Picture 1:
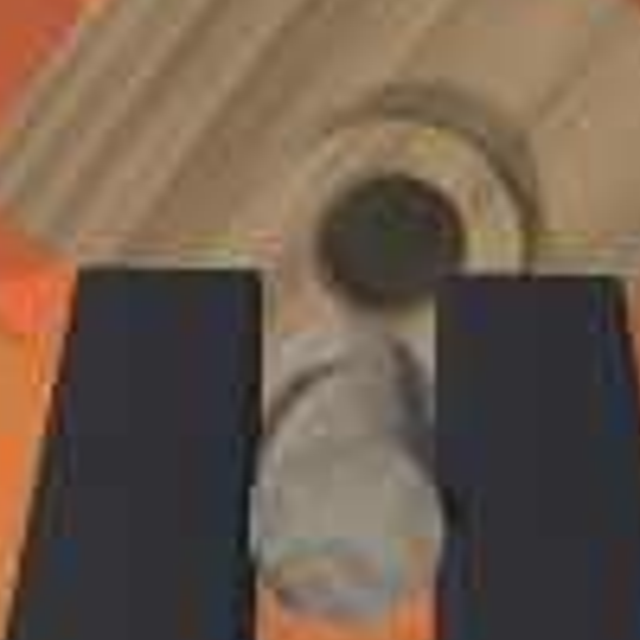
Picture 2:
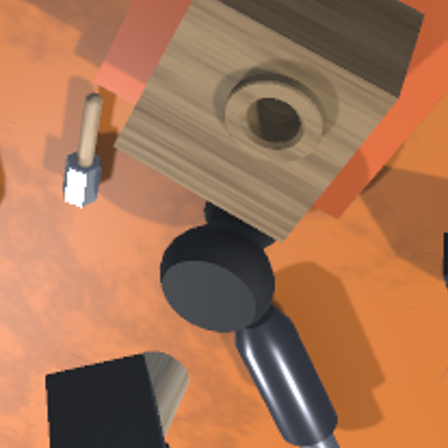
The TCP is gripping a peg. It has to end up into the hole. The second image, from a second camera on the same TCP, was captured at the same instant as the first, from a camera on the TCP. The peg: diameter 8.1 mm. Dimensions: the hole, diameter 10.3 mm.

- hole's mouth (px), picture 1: [396, 247]
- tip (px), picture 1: [348, 397]
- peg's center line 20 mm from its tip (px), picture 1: [347, 476]
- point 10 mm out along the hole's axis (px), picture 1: [392, 265]
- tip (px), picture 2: [162, 371]
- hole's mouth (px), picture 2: [271, 123]
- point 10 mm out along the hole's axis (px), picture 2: [257, 155]
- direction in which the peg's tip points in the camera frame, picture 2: [0.46, -0.54, 0.70]
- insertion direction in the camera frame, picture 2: [0.45, -0.57, 0.68]
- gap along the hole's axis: 62 mm
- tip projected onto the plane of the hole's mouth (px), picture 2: [271, 127]
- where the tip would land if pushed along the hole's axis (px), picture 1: [384, 246]
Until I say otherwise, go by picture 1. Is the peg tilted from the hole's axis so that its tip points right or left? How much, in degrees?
2° left
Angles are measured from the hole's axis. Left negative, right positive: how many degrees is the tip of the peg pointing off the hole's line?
-2°
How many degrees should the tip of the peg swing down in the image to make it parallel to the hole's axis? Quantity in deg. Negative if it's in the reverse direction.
0
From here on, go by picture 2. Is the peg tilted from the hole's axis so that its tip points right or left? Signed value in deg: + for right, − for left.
1
